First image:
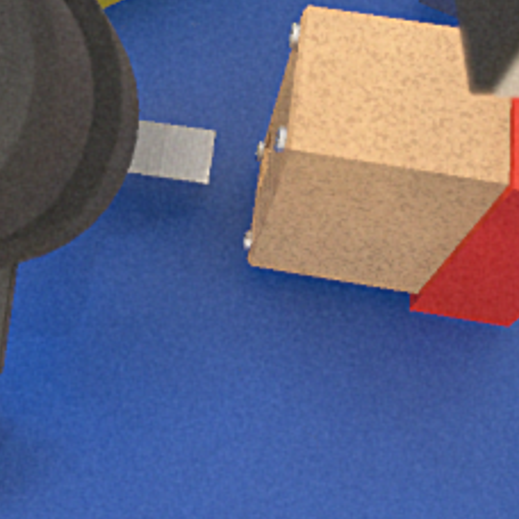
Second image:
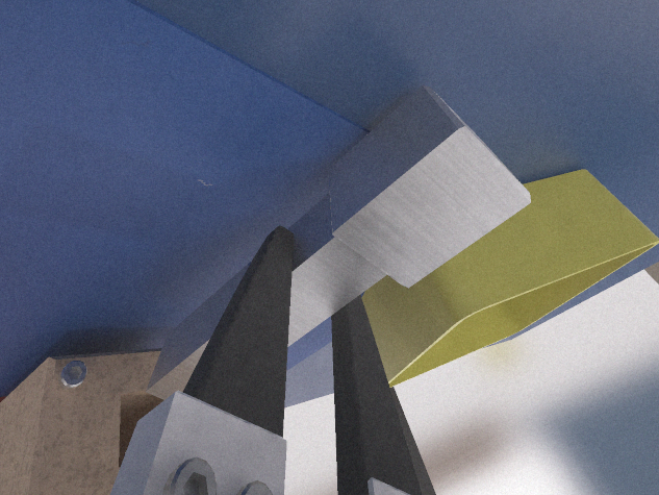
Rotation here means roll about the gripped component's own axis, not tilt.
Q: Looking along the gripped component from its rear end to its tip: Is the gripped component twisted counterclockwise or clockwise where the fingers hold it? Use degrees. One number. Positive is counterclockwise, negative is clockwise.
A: 0
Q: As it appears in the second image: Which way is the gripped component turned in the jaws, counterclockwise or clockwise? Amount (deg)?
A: 0°
